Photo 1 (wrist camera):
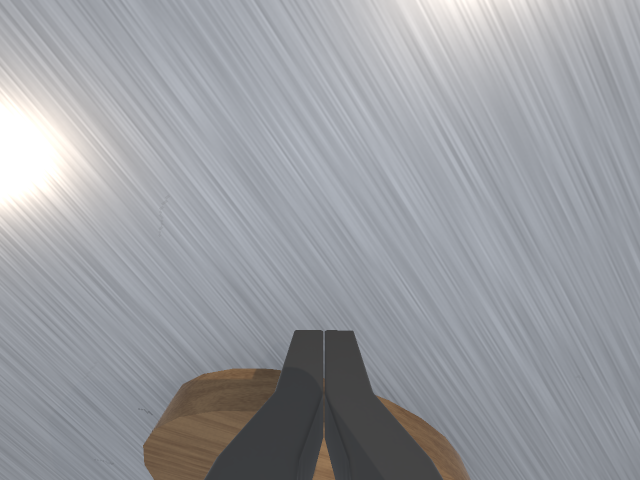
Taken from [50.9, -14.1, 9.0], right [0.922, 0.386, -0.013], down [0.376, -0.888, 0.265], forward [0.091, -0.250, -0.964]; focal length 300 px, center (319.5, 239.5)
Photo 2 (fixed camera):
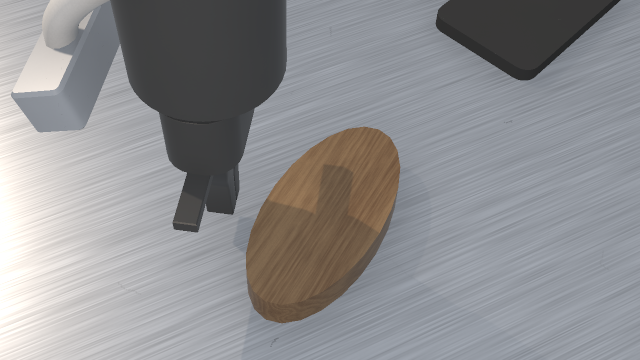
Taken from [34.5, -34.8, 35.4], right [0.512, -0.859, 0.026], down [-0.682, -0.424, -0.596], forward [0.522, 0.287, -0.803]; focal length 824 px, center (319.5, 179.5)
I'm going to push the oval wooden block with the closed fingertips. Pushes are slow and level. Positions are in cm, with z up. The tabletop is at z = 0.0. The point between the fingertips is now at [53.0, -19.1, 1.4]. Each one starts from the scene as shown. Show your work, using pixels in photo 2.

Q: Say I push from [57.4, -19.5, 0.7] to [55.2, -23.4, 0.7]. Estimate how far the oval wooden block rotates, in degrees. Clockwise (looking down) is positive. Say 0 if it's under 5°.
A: Center of mass: [325, 219]
Path: [277, 153] to [318, 214]
Looking along the push, its line passes 0.1 cm right of the center of mass.
That leaves almost no lever to turn it.
Answer: 0

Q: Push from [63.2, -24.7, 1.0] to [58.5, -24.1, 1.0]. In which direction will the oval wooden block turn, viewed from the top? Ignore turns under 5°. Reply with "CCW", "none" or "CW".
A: Center of mass: [325, 219]
Path: [412, 118] to [362, 171]
Looking along the push, its line passes 0.3 cm right of the center of mass.
That leaves almost no lever to turn it.
Answer: none
